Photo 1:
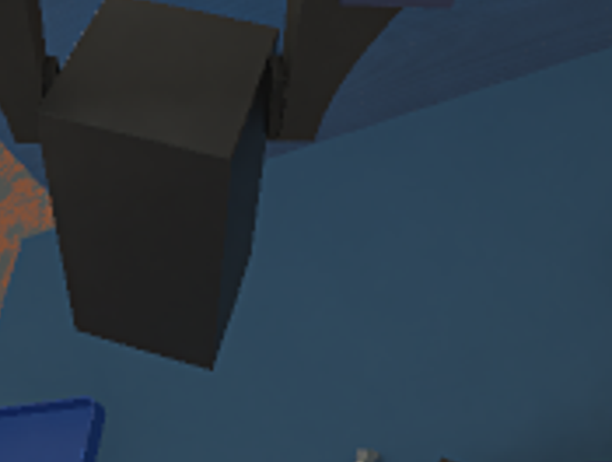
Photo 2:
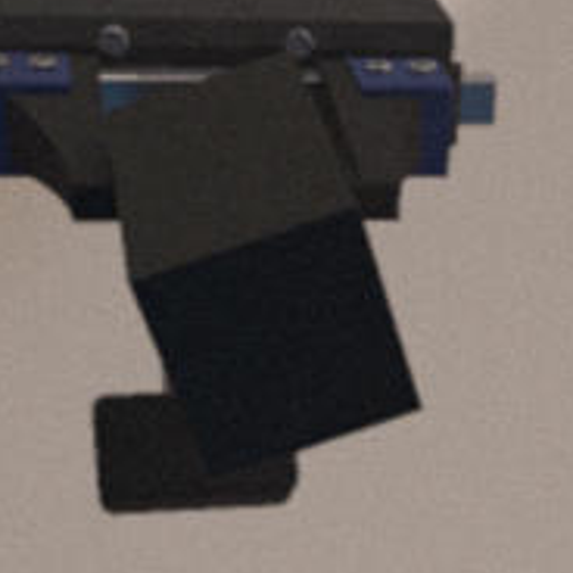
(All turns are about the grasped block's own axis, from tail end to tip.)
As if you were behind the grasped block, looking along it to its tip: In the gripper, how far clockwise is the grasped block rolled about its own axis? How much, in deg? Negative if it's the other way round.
19
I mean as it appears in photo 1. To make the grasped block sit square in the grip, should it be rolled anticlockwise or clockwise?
Anticlockwise
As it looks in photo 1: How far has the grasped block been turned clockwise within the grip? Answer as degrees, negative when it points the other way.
19
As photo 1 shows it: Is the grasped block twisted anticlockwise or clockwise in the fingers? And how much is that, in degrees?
19 deg clockwise
